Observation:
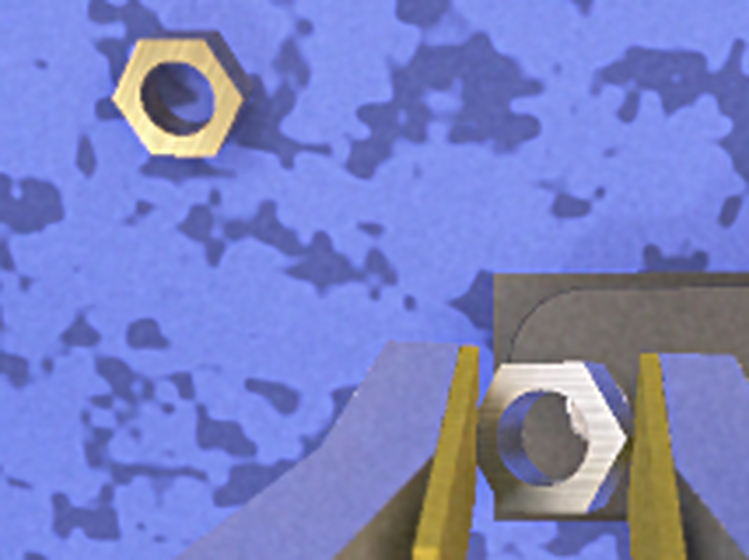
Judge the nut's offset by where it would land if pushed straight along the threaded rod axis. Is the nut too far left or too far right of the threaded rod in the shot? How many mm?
Left, 4.5 mm
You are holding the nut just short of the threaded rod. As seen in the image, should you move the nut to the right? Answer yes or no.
Yes
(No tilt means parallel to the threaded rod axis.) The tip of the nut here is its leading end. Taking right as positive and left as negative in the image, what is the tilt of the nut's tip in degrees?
17°
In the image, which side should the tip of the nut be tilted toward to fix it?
Left
